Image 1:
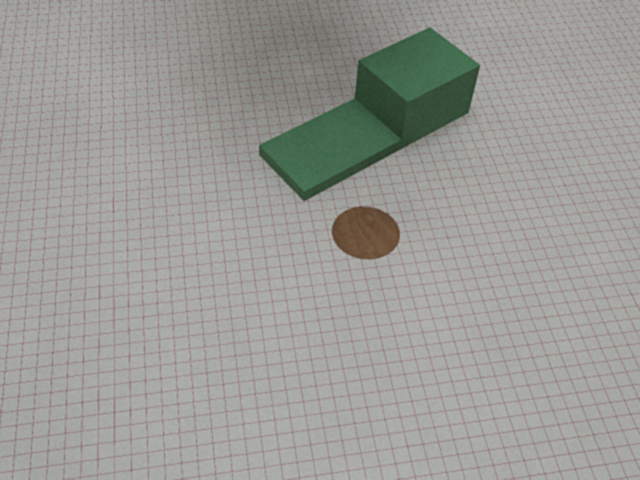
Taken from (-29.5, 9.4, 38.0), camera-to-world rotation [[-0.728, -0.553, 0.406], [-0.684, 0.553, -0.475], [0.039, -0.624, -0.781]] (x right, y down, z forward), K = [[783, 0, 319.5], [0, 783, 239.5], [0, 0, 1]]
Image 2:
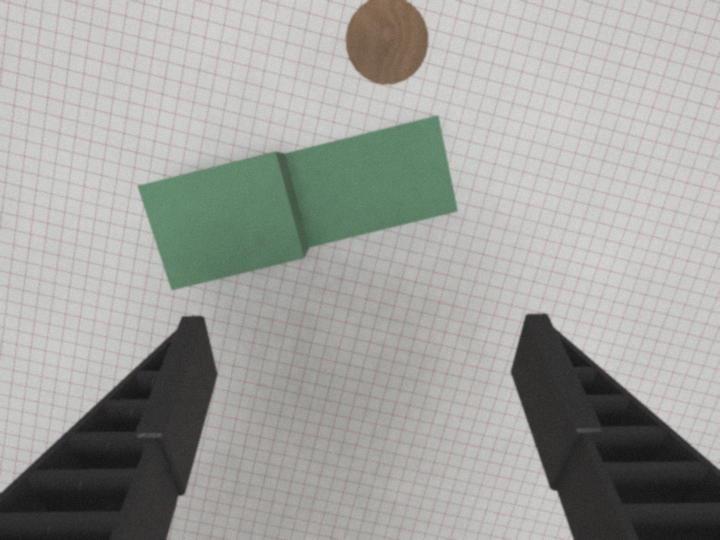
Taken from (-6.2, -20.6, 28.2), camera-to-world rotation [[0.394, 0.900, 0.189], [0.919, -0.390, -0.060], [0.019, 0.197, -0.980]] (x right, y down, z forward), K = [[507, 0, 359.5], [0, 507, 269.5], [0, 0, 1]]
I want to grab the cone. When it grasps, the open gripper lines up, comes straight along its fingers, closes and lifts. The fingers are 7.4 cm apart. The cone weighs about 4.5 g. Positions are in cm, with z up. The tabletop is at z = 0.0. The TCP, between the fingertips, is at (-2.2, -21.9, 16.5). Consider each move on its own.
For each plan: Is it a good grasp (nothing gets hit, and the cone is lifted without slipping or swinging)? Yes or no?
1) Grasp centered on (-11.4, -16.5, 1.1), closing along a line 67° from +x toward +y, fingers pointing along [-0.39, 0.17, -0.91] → No
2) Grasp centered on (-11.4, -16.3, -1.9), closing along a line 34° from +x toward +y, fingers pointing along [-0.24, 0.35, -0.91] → No
